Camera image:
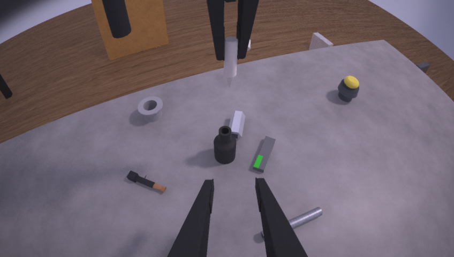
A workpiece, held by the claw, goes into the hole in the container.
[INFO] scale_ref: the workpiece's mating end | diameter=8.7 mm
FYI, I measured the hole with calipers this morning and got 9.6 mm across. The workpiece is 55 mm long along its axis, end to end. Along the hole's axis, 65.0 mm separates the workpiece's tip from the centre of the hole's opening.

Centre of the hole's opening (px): (225, 130)
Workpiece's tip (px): (229, 87)
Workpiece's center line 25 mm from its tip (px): (230, 66)
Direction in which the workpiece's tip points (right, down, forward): [-0.02, 0.64, 0.77]
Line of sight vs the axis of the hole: 39 degrees
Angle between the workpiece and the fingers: 0 degrees
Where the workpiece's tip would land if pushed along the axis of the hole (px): (228, 128)
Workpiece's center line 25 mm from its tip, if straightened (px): (230, 66)
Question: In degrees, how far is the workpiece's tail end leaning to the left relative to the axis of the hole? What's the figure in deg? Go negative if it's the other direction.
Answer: 0
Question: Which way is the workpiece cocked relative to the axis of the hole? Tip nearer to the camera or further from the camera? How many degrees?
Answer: 0 degrees
